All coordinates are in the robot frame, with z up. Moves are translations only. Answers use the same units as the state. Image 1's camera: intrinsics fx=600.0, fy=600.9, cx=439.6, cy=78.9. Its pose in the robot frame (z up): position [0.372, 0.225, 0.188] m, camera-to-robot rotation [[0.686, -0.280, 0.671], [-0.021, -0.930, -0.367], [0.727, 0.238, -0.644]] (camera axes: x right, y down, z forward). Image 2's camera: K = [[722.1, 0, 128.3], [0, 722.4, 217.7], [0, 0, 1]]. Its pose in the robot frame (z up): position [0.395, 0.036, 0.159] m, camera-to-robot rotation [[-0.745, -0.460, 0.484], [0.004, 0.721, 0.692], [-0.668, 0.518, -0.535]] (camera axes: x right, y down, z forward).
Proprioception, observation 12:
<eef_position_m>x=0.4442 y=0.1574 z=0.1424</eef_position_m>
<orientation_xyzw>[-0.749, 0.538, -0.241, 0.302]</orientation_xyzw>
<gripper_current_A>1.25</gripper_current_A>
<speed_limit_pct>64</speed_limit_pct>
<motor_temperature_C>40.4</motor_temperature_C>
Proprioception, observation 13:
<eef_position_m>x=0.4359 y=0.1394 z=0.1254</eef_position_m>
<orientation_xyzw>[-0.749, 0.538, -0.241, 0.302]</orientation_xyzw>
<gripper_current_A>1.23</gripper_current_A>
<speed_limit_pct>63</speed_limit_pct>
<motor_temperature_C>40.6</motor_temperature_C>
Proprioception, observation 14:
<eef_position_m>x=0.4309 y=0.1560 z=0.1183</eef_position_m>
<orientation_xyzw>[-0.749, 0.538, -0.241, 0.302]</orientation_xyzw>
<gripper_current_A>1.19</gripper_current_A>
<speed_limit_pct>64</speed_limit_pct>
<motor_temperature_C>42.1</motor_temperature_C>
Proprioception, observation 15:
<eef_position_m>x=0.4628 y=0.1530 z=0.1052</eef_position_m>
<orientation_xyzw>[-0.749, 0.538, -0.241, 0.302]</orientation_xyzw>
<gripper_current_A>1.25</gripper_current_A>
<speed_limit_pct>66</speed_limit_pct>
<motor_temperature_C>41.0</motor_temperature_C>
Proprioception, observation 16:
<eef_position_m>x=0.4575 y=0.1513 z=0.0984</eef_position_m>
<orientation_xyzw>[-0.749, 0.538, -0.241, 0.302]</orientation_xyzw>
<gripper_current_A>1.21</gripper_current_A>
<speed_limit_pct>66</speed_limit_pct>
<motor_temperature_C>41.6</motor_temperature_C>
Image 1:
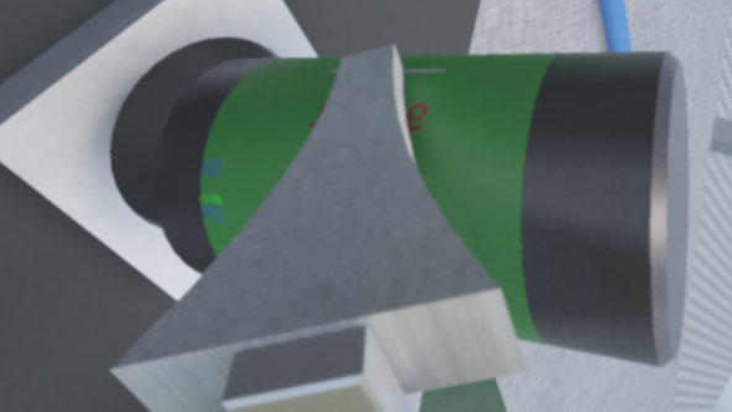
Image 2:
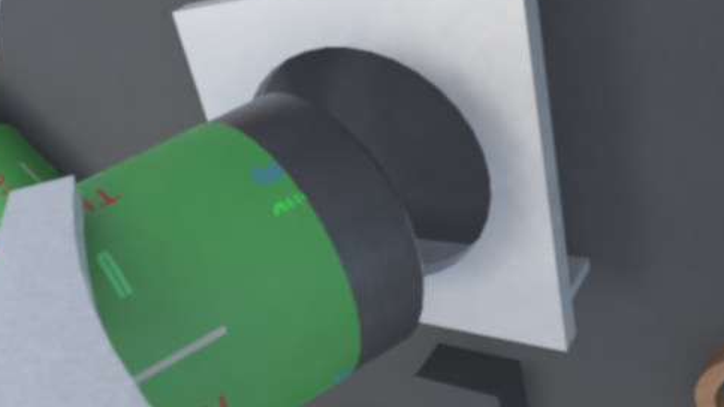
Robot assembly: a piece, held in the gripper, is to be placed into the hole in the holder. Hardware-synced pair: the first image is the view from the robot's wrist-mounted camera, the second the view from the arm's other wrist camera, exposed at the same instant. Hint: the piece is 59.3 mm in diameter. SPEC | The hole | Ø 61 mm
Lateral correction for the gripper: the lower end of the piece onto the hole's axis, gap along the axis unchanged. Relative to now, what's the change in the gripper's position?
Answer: x=0.0038 y=0.0011 z=0.0000

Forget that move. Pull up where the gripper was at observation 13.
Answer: x=0.4359 y=0.1394 z=0.1254
